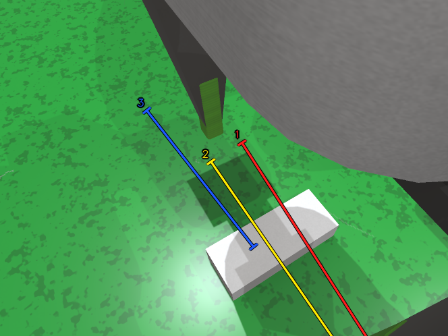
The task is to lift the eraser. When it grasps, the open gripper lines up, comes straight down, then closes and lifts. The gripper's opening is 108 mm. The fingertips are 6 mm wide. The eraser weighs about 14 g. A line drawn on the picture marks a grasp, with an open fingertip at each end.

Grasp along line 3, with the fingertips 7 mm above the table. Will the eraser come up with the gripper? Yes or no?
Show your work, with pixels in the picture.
Open fingertips: (146, 110) and (253, 246)
Way in: a finger hits the eraser at (248, 249).
Answer: No
